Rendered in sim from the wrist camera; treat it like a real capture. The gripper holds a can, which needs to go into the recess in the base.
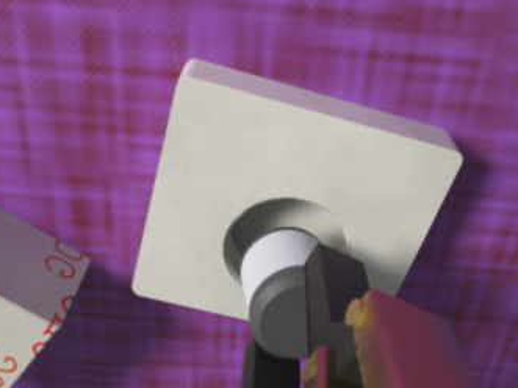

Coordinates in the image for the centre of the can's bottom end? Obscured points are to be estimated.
(283, 262)

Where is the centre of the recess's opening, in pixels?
(286, 252)

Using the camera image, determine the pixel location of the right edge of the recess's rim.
(346, 252)

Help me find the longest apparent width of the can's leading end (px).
73

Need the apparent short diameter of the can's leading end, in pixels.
63

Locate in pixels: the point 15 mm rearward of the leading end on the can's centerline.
(292, 290)

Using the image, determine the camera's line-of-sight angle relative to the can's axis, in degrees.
30.4

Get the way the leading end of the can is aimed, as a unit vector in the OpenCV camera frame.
[-0.15, -0.37, 0.92]

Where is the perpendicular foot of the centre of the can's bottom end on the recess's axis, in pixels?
(286, 260)

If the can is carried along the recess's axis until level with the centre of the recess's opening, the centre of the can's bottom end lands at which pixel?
(283, 254)

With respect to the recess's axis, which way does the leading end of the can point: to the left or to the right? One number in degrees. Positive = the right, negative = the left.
-9.2

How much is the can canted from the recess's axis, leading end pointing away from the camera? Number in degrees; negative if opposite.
7.7

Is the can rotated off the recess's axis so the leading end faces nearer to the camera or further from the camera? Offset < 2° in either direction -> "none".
further
